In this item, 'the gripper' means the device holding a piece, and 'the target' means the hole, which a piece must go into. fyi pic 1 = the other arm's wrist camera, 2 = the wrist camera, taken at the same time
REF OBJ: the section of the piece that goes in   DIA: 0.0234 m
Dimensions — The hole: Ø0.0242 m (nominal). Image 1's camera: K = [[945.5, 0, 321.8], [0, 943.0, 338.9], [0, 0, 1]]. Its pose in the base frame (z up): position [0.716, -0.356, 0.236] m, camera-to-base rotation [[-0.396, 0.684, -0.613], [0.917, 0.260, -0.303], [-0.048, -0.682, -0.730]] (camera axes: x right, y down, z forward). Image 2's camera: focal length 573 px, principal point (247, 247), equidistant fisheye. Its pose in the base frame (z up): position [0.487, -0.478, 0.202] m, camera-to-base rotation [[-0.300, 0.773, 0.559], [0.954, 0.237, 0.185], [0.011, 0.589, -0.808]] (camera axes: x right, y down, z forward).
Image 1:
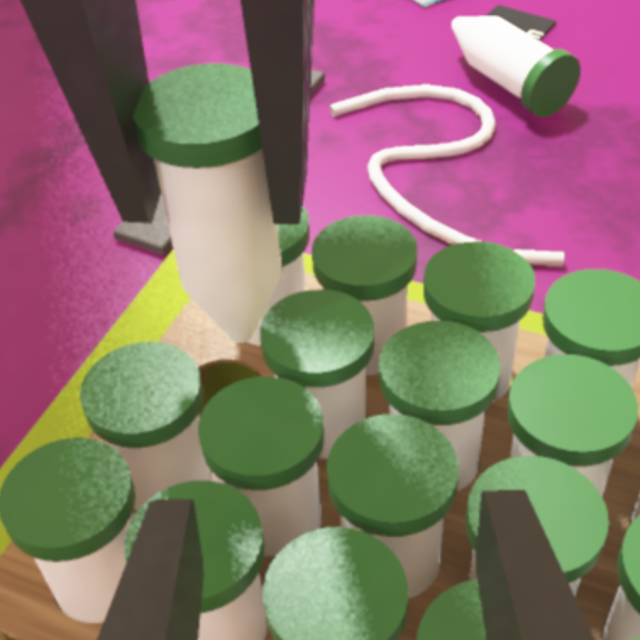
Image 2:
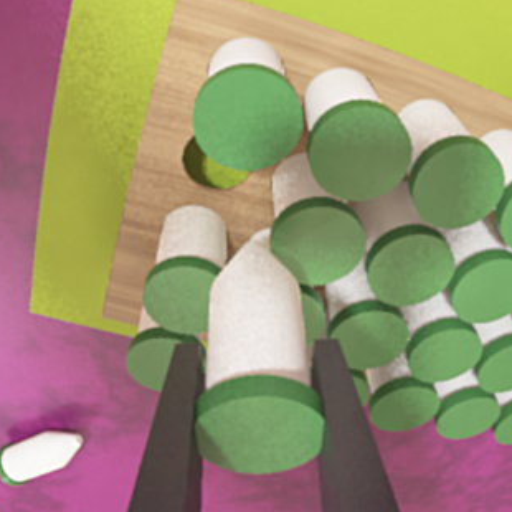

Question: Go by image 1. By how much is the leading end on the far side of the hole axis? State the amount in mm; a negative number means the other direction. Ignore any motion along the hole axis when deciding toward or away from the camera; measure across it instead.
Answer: -13
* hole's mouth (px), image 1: (222, 390)
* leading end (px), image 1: (241, 334)
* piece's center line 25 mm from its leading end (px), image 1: (228, 258)
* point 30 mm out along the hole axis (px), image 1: (207, 316)
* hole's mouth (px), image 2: (218, 160)
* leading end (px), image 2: (253, 248)
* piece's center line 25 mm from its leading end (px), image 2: (255, 305)
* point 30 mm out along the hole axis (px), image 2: (214, 208)
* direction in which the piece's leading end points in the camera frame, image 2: [-0.01, -0.59, 0.81]
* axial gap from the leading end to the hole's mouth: 35 mm
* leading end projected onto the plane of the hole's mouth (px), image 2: (251, 187)
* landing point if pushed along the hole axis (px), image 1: (255, 422)

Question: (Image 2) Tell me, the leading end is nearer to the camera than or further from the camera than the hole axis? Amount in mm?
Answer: 10 mm further

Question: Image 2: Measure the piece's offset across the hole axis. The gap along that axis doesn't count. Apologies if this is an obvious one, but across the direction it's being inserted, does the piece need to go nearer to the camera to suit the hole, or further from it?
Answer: nearer

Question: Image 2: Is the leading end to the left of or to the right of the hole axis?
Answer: right
